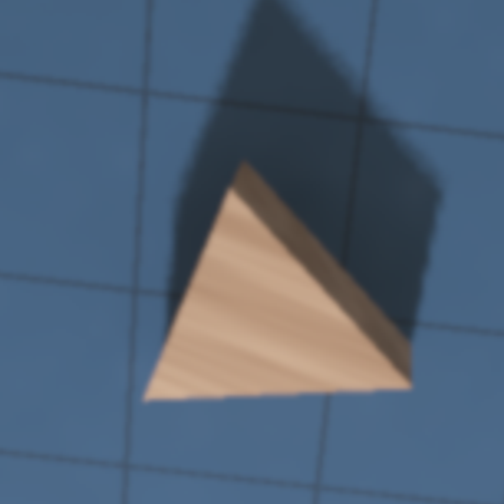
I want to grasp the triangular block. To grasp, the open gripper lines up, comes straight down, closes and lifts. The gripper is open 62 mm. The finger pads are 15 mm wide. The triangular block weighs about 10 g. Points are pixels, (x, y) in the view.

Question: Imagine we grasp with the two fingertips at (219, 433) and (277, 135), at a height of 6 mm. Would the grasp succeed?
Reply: Yes
